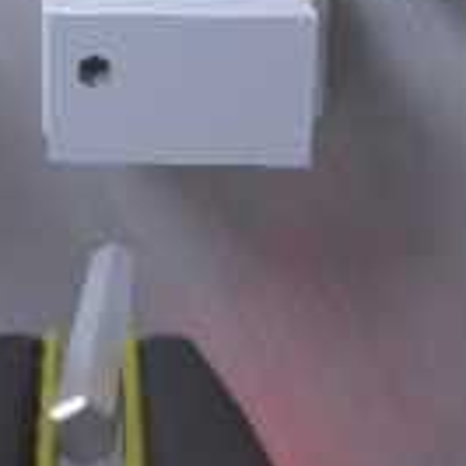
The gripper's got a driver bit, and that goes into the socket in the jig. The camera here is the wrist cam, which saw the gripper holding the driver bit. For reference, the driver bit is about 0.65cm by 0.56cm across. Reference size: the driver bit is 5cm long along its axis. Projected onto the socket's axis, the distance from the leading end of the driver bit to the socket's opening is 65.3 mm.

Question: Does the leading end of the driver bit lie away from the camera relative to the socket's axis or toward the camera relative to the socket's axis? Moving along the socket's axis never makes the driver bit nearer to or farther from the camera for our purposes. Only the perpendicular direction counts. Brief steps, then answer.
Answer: Leading end at (114, 265), socket at (94, 71)
Gap along the axis ≈ 65.3 mm
Pushed straight in, it lands at (114, 94)
Its miss has a component of 21.9 px away from the camera
Scale that way ≈ 5.2 px/mm
Offset = 21.9 / 5.2 = 4.2 mm
Answer: away

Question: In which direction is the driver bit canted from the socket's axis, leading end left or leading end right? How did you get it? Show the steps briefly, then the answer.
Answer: Leading end at (114, 265)
30 mm back along its center line: (98, 351)
If it were straight, that would be at (114, 400)
The difference has a component of 17.7 px left
At about 9.43 px/mm, that's 17.7 / 9.43 = 1.9 mm
Its tail end leans asin(1.9 / 30) = 4° that way, so its leading end points right
Answer: right

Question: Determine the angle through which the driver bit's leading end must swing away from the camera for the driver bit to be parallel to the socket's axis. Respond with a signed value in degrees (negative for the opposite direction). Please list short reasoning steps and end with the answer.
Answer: Leading end at (114, 265)
30 mm back along its center line: (98, 351)
If it were straight, that would be at (114, 400)
The difference has a component of 45.4 px toward the camera
At about 8.27 px/mm, that's 45.4 / 8.27 = 5.5 mm
Its tail end leans asin(5.5 / 30) = 11° that way, so its leading end points away from the camera
Answer: -11

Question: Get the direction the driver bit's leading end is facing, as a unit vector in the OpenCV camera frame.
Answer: [0.11, -0.09, 0.99]

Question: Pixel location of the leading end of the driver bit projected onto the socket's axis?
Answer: (86, 235)

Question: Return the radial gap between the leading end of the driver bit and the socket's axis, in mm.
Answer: 5.6 mm

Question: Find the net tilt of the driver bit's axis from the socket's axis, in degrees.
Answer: 11°
